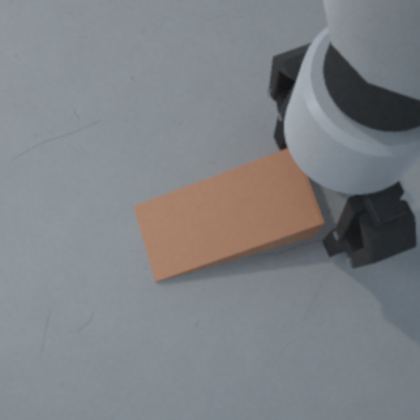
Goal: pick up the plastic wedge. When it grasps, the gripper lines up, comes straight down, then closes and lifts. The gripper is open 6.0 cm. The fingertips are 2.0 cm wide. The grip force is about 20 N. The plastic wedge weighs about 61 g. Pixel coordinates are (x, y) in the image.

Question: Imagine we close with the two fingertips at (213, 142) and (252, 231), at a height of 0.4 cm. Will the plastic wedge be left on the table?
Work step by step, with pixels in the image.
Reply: Way in: a finger hits the plastic wedge at (279, 232).
Answer: Yes.
